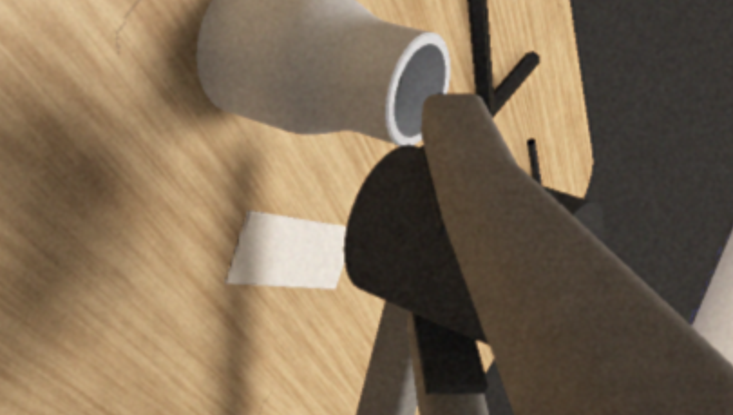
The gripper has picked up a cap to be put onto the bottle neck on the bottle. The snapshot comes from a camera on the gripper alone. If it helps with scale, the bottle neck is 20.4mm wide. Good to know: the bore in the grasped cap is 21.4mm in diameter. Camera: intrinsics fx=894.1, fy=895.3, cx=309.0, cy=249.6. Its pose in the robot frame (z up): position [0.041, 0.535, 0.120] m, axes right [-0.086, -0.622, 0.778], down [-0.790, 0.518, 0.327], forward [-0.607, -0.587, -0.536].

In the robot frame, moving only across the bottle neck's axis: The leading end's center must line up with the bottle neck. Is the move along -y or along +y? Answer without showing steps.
-y
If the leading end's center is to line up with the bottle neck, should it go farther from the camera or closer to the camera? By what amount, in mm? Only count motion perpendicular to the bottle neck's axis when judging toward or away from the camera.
farther, 11.3 mm
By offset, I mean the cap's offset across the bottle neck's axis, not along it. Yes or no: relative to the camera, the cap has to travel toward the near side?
No
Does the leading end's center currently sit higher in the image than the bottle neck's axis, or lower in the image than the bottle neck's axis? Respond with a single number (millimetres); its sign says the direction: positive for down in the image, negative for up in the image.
22.0
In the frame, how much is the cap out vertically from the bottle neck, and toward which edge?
22.0 mm, toward the bottom edge
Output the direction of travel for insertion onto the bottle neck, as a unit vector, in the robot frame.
[0.00, 0.00, -1.00]
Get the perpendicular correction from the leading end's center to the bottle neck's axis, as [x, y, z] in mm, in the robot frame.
[10.9, -22.2, 0.0]
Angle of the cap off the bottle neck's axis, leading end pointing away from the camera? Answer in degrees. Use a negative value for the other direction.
0
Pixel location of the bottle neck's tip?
(420, 91)
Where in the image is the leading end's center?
(388, 218)
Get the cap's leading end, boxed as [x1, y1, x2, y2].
[342, 144, 429, 290]
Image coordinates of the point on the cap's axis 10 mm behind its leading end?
(440, 237)
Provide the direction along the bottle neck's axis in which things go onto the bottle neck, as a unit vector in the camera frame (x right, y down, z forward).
[-0.78, -0.33, 0.54]
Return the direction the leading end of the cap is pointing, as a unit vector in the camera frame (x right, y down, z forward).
[-0.78, -0.33, 0.54]
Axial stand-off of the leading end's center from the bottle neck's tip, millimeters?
8.0 mm
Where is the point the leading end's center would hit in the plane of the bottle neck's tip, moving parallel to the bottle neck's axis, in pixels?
(349, 203)
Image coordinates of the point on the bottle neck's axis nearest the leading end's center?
(460, 102)
